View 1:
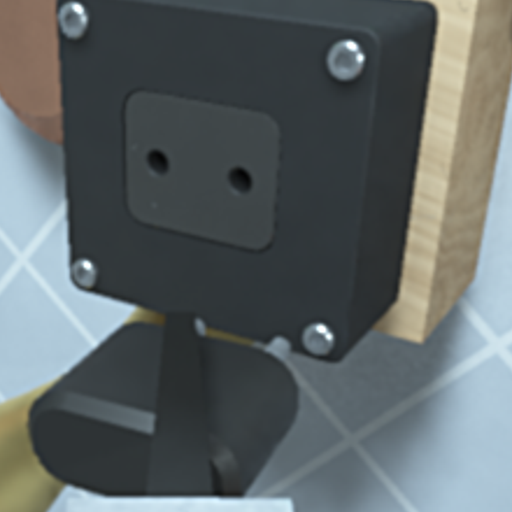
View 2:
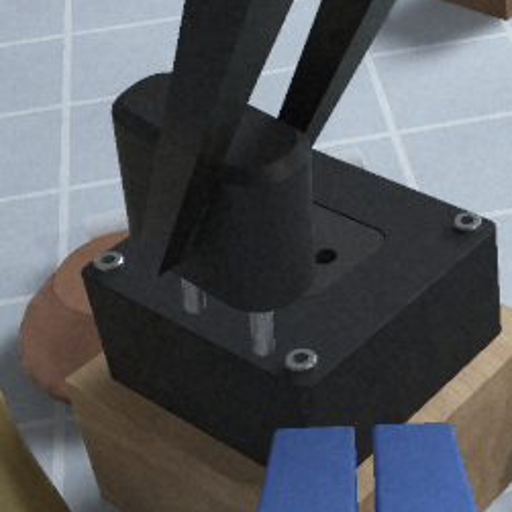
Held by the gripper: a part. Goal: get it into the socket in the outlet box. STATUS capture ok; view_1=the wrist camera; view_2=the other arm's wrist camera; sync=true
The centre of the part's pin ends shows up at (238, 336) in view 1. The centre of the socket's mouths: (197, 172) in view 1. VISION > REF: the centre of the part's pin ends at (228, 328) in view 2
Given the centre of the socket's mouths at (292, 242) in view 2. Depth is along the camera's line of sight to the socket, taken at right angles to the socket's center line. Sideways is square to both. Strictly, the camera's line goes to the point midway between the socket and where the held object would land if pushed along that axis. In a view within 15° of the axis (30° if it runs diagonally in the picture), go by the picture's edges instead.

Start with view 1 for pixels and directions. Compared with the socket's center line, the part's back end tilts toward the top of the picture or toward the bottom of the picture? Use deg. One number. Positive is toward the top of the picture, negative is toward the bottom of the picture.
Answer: -4
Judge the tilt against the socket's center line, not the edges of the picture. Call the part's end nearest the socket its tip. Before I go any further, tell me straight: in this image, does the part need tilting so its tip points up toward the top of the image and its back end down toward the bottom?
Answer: No
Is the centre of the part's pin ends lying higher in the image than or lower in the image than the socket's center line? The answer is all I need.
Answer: Lower
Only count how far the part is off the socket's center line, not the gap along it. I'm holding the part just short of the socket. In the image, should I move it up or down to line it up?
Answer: up
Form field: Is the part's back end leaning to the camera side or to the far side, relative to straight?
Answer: The back end leans 5° to the camera side.
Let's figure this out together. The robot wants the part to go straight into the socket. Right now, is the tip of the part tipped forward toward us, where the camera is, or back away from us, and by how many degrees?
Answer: Back away from us, 5 degrees.
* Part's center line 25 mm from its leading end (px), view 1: (189, 391)
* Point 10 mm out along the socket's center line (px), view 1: (171, 186)
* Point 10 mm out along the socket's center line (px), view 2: (286, 205)
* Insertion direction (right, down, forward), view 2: [0.06, 0.80, 0.60]
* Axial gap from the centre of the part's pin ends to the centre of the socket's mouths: 3.9 mm
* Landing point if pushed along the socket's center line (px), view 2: (232, 342)
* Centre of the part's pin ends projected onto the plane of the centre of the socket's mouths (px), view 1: (247, 329)
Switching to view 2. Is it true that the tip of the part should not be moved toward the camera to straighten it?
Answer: No
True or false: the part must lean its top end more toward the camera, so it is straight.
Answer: False
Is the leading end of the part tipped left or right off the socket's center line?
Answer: Left
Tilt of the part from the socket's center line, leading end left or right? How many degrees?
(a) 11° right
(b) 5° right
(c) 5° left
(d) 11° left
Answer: c
